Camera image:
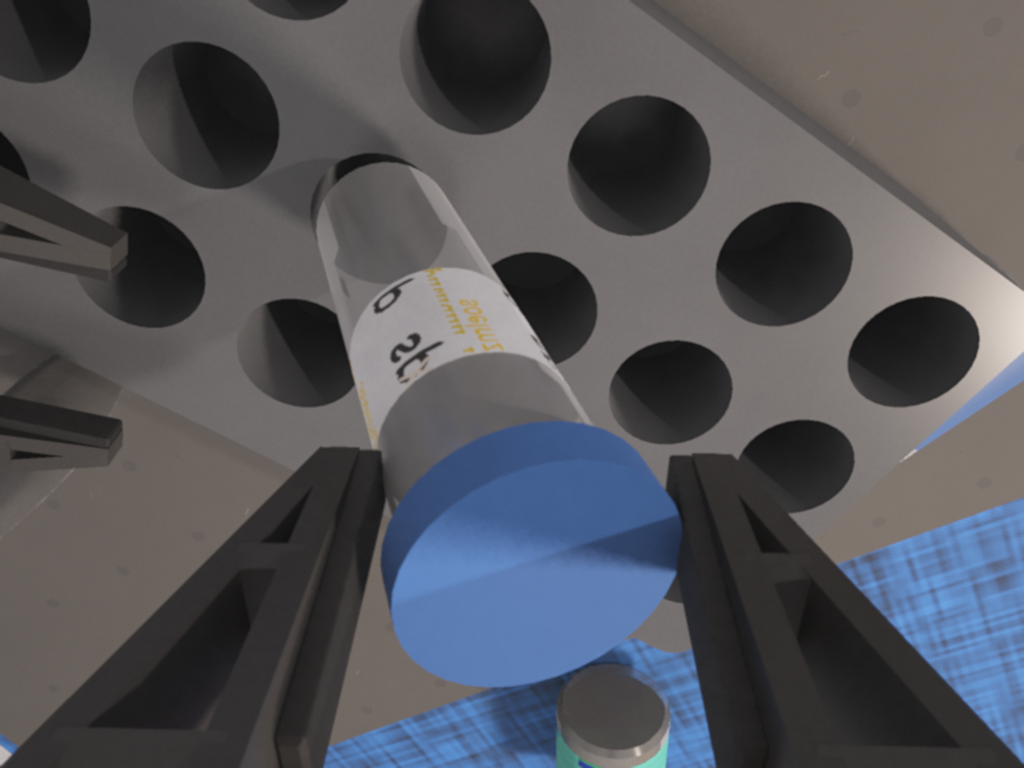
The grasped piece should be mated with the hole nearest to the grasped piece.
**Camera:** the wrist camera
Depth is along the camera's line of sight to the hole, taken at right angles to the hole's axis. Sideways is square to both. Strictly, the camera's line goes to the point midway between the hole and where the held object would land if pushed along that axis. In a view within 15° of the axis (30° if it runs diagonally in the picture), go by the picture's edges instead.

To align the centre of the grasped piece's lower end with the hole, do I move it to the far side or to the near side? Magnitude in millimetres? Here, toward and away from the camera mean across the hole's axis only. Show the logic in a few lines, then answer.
Tip at [384, 227], hole at [379, 221]
Gap along the axis ≈ 10.9 mm
Pushed straight in, it lands at [393, 206]
Its miss has a component of 19.2 px to the near side
Scale that way ≈ 4.8 px/mm
Offset = 19.2 / 4.8 = 4.0 mm
Answer: 4.0 mm to the far side

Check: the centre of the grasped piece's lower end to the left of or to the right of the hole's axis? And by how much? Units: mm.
1.5 mm right

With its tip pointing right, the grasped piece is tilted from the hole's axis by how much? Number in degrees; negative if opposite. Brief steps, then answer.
Tip at [384, 227]
50 mm back along its center line: [447, 366]
If it were straight, that would be at [328, 364]
The difference has a component of 110.1 px right
At about 7.51 px/mm, that's 110.1 / 7.51 = 14.7 mm
Its back end leans asin(14.7 / 50) = 17° that way, so its tip points left
Answer: -17

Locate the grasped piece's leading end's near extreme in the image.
[406, 171]

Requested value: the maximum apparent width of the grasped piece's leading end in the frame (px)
122

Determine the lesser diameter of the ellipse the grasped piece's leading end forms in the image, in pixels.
113

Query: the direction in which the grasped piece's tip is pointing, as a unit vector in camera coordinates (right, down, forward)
[-0.29, -0.53, 0.80]

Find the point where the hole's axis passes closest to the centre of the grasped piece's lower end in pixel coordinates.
[369, 242]

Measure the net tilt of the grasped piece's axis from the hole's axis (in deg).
18
